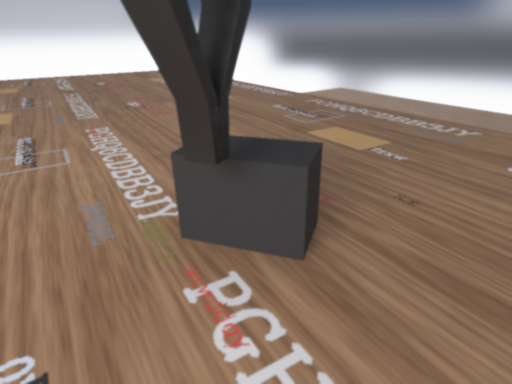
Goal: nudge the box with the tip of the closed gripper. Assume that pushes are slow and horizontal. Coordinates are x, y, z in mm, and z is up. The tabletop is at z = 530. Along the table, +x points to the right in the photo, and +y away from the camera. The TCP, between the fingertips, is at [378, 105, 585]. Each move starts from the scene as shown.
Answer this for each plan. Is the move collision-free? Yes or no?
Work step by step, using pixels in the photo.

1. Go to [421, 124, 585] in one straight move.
Path of the gripper's tip: [207, 158] to [303, 144]
Height above the table: 55 mm to 55 mm
Nothing is in the way.
Answer: Yes

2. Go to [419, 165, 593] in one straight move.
Path of the gripper's tip: [207, 158] to [291, 109]
Height above the table: 55 mm to 63 mm
Nothing is in the way.
Answer: Yes

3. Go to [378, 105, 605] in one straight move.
Path of the gripper's tip: [207, 158] to [203, 111]
Height above the table: 55 mm to 75 mm
Nothing is in the way.
Answer: Yes
